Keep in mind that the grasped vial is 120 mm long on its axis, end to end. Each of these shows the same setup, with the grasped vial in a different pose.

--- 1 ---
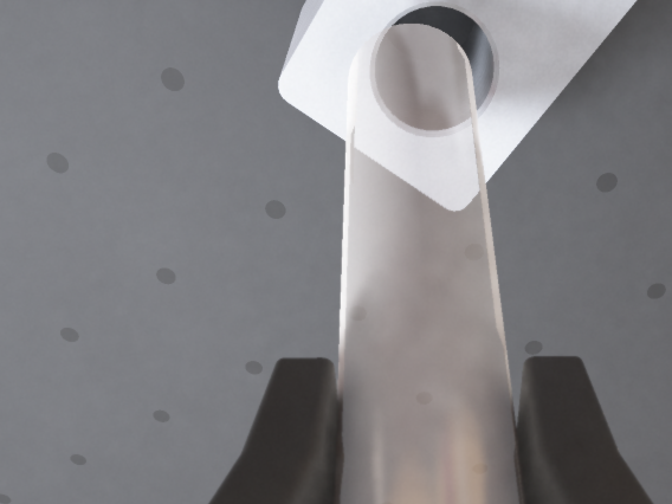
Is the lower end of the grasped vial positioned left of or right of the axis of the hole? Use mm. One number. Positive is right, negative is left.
-5.7

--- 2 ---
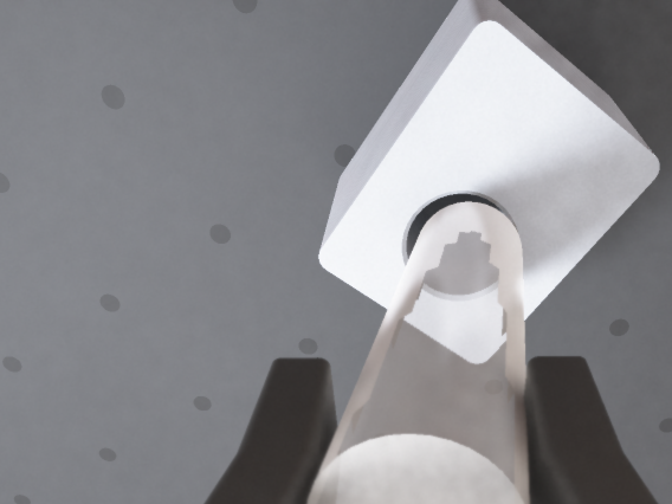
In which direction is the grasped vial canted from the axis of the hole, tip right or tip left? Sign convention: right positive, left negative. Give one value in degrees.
5
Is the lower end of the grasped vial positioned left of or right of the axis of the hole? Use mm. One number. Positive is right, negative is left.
2.0

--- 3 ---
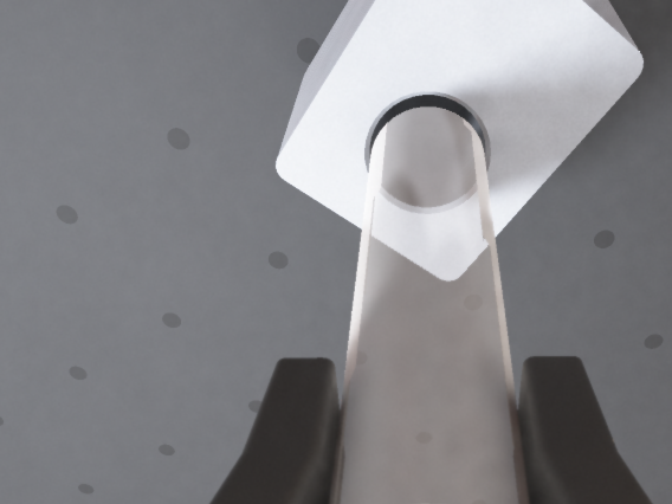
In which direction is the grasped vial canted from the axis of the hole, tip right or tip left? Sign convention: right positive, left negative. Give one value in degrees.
0
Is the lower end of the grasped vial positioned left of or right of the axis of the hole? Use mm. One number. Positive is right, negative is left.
0.0

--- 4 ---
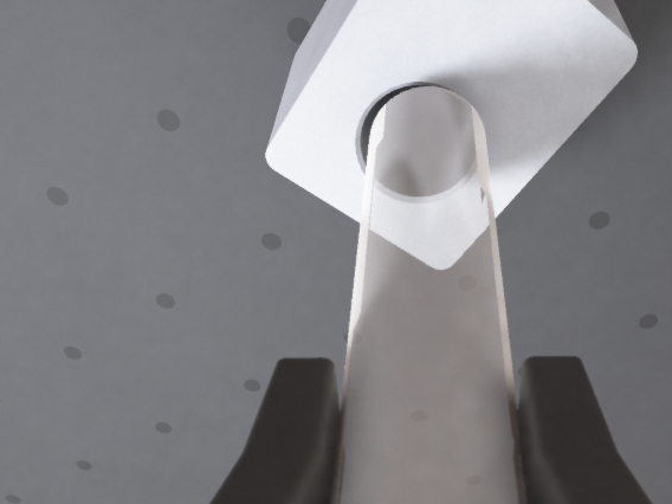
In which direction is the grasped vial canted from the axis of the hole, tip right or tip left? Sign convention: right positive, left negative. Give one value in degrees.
0
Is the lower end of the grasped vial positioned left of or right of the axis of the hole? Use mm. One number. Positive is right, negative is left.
2.1

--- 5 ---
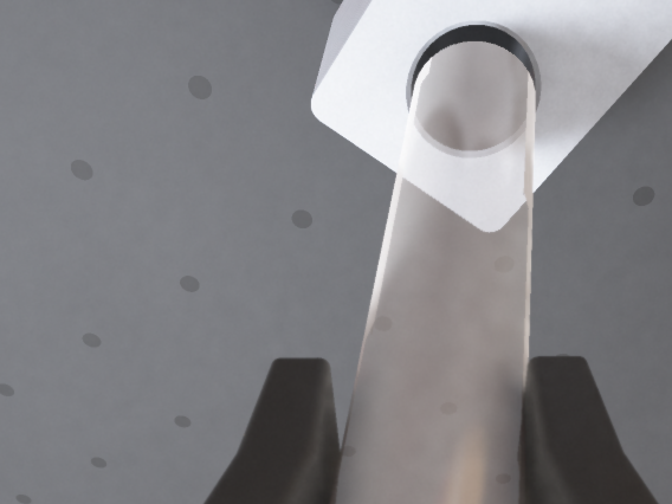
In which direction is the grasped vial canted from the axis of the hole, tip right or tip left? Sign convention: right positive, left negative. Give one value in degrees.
7
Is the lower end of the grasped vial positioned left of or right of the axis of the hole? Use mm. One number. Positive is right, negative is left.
0.0

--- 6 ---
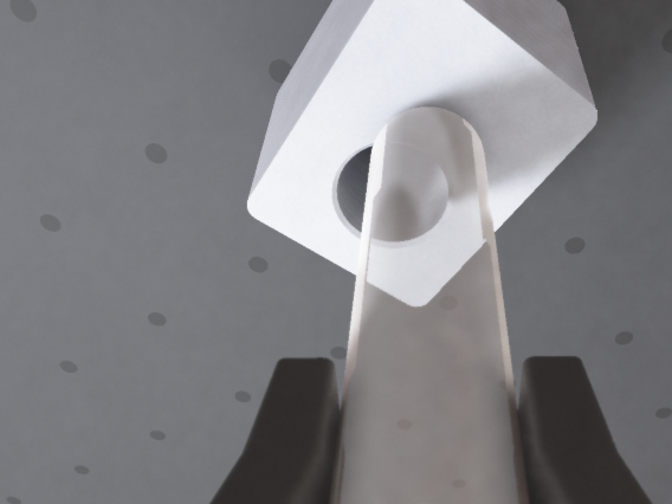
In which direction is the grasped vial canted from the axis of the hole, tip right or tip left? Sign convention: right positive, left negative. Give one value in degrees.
0
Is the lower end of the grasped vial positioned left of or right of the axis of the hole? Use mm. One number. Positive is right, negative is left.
8.4
